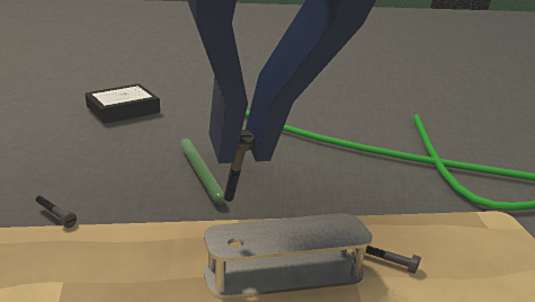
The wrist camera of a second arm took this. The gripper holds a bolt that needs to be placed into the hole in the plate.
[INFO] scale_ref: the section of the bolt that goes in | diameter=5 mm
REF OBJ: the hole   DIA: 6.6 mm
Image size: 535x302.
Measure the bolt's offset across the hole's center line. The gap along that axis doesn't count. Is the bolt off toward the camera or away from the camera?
away from the camera

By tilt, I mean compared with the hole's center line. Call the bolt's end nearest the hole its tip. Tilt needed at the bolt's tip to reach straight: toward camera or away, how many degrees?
Toward, 16°

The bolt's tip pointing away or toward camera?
away

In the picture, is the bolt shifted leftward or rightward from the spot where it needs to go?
It's shifted leftward.

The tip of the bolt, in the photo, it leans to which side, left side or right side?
left

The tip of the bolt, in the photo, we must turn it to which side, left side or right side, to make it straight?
right

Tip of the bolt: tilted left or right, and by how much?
Left by 9°
